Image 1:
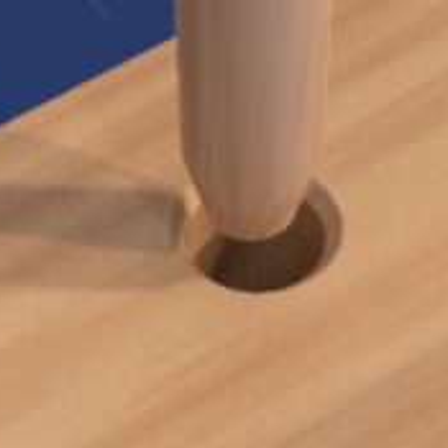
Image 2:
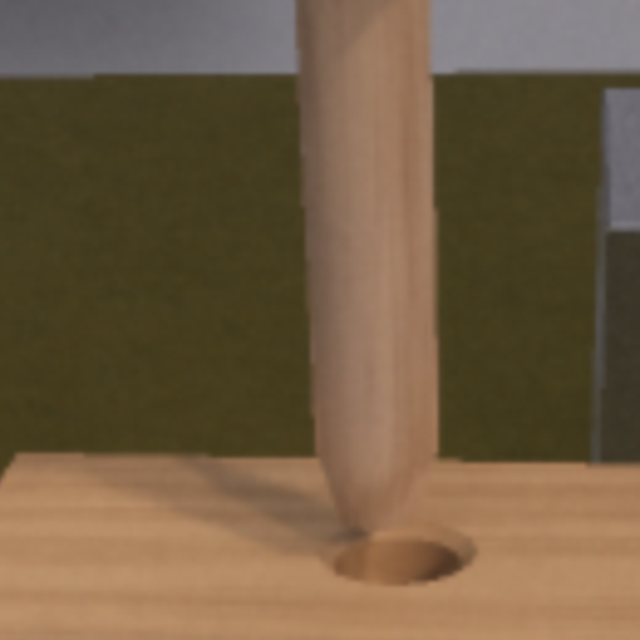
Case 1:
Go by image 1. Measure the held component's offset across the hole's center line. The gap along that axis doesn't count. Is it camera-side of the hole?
Yes.

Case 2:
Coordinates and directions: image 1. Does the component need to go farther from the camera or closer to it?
Farther from the camera, by 2 mm.

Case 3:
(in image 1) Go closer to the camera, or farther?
Farther.
